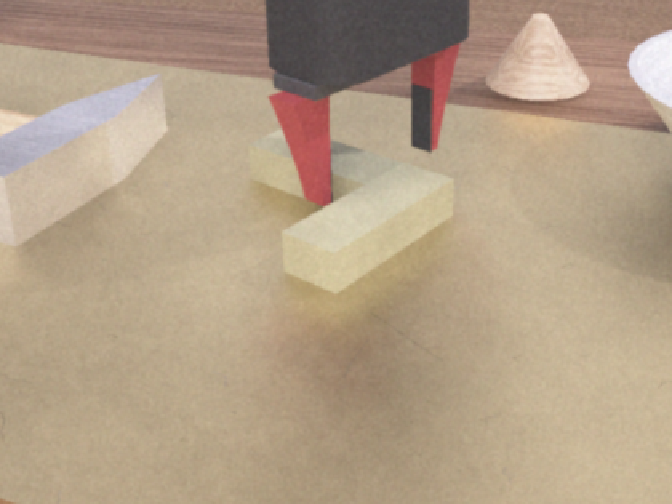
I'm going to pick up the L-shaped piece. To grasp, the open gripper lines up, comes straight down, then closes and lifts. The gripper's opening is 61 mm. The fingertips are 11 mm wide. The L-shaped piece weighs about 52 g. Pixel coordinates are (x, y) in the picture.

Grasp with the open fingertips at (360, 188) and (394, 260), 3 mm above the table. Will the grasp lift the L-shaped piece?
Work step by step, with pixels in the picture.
Way in: a finger hits the L-shaped piece at (347, 162).
Answer: No.
